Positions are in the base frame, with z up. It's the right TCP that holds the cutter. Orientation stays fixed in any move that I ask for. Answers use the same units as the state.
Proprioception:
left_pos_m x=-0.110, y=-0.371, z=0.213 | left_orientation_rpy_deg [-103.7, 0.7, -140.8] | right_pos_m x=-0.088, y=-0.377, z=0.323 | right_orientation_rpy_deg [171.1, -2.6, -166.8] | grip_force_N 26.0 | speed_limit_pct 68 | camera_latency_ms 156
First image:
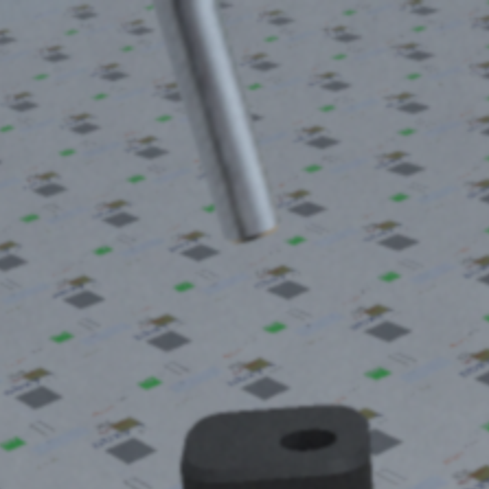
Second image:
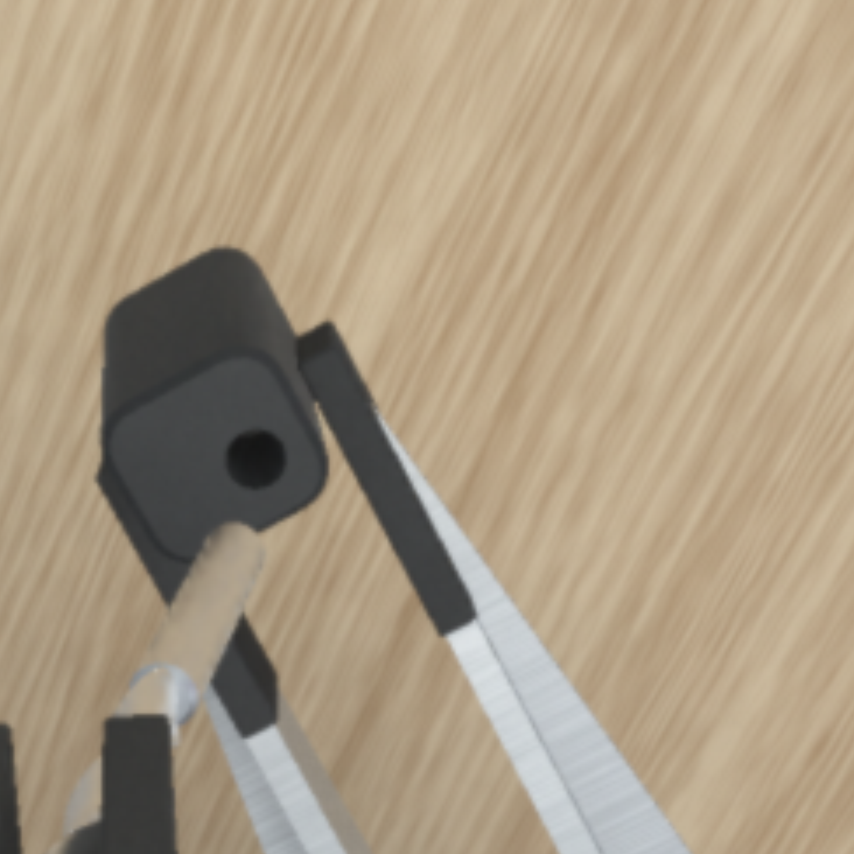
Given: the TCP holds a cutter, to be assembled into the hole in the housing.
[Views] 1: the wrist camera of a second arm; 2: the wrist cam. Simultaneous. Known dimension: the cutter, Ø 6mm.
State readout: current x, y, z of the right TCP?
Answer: x=-0.088, y=-0.377, z=0.323
